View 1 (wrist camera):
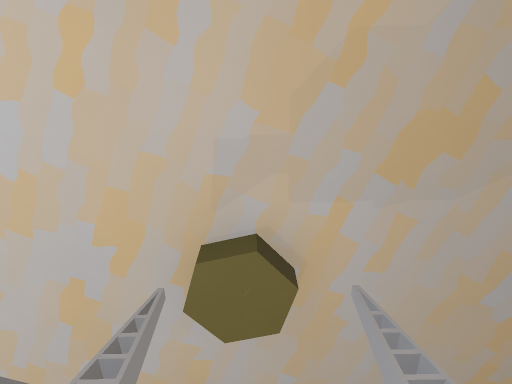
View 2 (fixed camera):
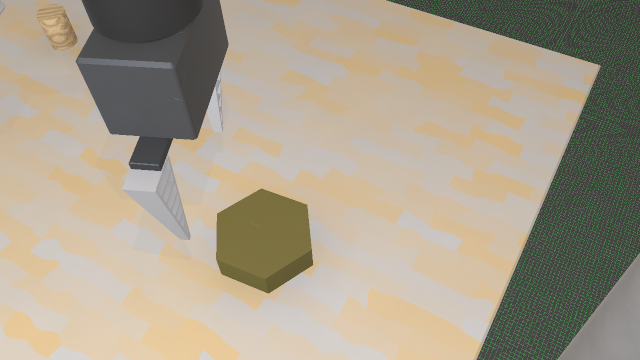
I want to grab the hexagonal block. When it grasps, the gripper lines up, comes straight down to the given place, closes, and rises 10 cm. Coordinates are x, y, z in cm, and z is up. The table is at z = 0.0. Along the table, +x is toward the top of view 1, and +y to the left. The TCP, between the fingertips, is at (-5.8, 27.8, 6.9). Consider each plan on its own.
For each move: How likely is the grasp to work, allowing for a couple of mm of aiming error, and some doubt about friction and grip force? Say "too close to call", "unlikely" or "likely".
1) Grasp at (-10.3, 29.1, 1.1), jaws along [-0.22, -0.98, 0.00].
likely
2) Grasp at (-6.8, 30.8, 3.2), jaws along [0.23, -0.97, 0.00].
unlikely
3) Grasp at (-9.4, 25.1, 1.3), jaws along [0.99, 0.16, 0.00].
unlikely
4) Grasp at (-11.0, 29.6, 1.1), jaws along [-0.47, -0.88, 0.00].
likely
